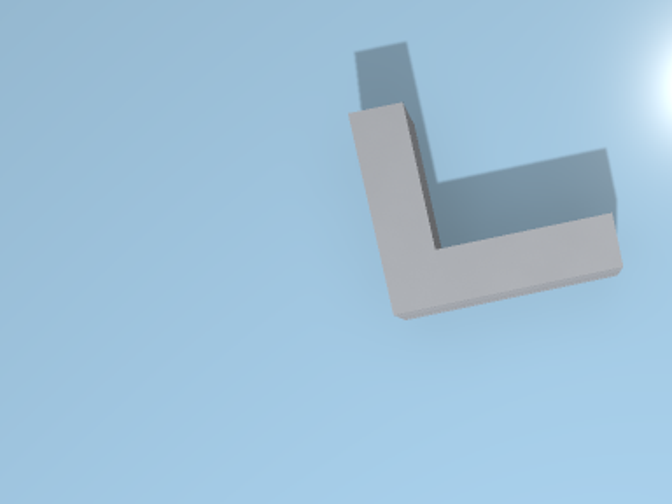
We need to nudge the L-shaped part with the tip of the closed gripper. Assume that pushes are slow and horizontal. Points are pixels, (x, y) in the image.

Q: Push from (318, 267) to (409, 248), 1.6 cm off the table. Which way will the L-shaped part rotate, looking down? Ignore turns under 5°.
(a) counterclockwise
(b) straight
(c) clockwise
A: b

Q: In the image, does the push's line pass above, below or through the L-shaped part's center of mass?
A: Through it

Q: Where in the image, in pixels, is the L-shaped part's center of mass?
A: (464, 238)
